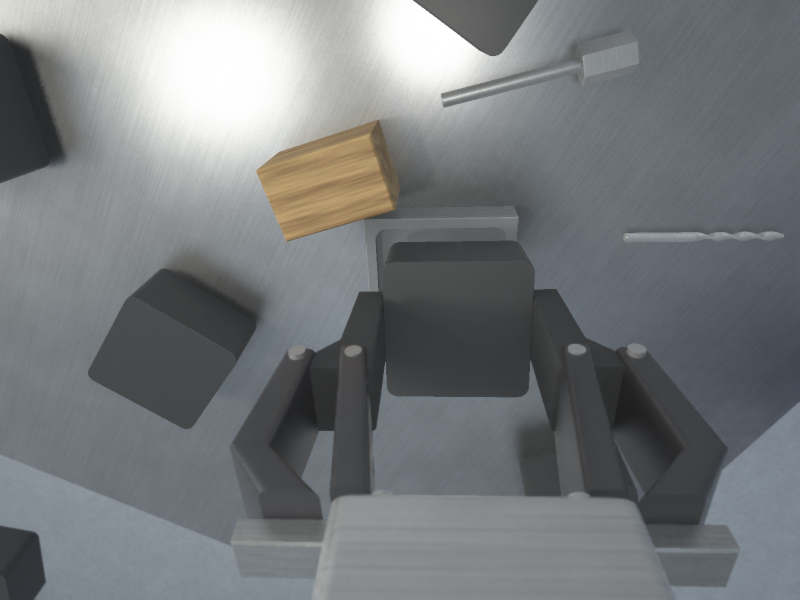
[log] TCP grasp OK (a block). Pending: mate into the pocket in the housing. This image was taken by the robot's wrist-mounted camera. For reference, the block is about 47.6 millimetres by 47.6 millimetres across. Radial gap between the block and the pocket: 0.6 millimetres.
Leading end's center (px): (455, 303)
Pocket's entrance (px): (440, 288)
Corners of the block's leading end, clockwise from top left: (388, 242), (522, 240), (517, 361), (393, 361)
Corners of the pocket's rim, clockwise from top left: (374, 229), (507, 227), (501, 341), (381, 341)
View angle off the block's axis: 20.1°

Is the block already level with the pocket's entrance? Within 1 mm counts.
No
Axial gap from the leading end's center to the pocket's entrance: 10.8 mm
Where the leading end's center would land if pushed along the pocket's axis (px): (454, 290)

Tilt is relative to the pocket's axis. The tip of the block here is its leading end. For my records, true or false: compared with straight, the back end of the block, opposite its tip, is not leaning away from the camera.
True

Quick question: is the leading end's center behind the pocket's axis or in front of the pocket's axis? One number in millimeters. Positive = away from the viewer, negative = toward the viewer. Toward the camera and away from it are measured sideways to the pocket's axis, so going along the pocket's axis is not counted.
1.6

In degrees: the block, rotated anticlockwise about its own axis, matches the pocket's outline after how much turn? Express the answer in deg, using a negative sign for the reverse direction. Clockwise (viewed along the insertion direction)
-0.3

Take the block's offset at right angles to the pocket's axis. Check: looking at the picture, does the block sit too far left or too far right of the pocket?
Too far right

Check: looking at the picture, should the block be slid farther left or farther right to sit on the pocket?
Farther left
